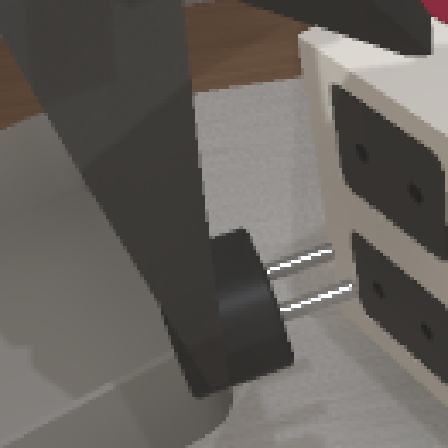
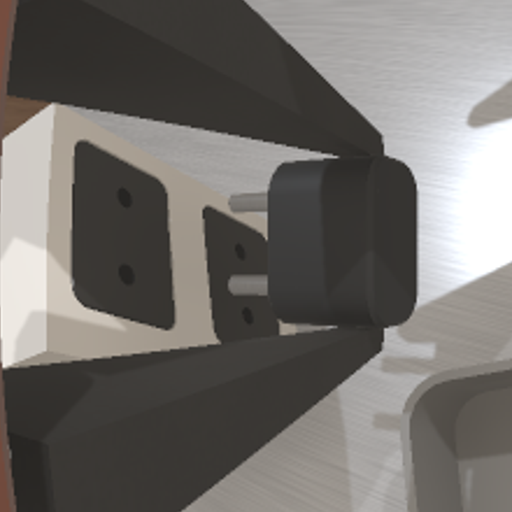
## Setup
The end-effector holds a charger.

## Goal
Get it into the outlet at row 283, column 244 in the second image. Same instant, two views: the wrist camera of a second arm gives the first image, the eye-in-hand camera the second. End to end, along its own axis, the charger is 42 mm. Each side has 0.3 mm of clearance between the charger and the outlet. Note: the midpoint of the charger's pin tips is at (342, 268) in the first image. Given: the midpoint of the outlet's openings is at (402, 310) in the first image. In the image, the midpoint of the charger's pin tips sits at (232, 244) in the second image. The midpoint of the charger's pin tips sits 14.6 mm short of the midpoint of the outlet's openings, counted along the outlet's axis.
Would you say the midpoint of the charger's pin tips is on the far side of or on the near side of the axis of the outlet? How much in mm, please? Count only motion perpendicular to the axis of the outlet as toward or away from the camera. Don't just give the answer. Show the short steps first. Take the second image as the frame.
The second image: tip at (232, 244), outlet at (244, 283)
The first image: tip at (342, 268), outlet at (402, 310)
Let g be the gap along the axis, d the offset away from the second image's camera, and s the offset downward in the second image
s ≈ -10.3 mm
In the second image it looks 0.6 mm out along the axis: 0.85 g + 0.52 d + 0.02 s = 0.6
In the first image it looks -15.4 mm across the axis (down is positive): 0.9 d - 0.44 s = -15.4
Solving: g = 14.5 mm, d = -22.1 mm
Final answer: 22.1 mm to the near side
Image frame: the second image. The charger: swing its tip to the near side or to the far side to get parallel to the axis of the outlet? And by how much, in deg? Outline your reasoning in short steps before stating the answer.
If it were straight, the charger would be seen about 59° from end-on
It's seen about 53° from end-on
Its back end leans 59 - 53 = 6° to the near side, so its tip points to the far side
Final answer: 6 degrees to the near side
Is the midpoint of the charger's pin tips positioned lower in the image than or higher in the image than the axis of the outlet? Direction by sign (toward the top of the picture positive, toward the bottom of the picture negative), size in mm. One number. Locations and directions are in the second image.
+10.3
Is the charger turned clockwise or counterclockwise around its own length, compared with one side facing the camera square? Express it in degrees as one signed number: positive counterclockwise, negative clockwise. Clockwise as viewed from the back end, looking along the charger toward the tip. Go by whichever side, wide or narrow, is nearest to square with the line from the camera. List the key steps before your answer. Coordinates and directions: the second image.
Across its tip, its midline runs from (232, 293) to (232, 194)
Square to the camera, that would run from (233, 293) to (232, 194)
So it's rolled about 2° clockwise
Final answer: -2
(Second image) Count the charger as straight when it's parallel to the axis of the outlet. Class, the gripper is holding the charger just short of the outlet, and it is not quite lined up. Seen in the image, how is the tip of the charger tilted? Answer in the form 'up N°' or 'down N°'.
up 17°
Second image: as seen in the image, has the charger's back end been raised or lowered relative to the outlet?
it's been lowered.
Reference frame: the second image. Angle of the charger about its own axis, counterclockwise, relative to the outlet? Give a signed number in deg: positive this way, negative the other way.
+16
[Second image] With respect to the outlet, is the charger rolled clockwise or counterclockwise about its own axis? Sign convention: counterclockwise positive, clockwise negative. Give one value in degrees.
+16
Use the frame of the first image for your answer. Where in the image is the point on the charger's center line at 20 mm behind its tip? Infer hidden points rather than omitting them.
(260, 297)
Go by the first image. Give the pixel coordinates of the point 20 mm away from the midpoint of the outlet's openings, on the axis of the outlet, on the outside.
(338, 351)
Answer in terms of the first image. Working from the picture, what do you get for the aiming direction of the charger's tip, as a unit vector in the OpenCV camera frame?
[0.92, -0.33, 0.20]
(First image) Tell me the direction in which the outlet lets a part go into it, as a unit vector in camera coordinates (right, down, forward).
[0.76, -0.50, 0.42]
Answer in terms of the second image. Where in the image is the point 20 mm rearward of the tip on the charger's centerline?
(305, 243)
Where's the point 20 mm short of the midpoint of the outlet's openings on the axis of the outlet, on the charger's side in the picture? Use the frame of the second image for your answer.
(305, 260)
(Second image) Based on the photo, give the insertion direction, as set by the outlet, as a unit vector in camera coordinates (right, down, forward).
[-0.89, 0.32, 0.33]
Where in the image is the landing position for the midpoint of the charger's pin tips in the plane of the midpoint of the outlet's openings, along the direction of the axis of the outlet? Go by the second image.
(186, 263)
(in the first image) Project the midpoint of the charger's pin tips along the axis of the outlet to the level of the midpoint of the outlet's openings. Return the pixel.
(392, 238)
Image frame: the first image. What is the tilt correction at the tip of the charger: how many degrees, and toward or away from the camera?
13° away from the camera
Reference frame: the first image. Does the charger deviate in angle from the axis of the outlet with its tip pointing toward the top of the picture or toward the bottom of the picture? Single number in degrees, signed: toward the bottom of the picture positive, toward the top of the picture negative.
+13
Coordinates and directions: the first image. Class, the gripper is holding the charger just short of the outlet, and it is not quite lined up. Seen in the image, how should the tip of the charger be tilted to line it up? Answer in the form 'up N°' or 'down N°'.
up 13°
